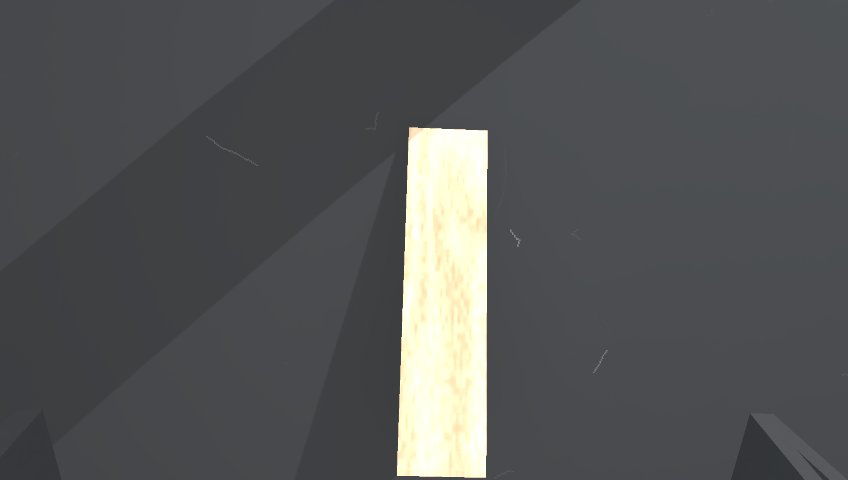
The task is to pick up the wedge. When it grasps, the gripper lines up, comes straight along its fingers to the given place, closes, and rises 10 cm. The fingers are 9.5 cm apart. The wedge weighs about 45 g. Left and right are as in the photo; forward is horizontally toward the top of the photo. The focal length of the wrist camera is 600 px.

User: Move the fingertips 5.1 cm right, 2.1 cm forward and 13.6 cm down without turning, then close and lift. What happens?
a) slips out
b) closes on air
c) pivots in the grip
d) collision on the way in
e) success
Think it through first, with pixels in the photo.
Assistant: Open fingertips: (413, 209) and (675, 213)
Their height above the table: 0.8 cm
Way in: a finger hits the wedge at (407, 235).
Answer: d

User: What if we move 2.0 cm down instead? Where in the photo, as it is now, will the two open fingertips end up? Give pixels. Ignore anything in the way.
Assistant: (121, 389) and (676, 393)

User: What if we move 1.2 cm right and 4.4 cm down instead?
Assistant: (233, 345) and (682, 349)

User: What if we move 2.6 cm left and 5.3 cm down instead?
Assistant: (69, 335) and (496, 338)
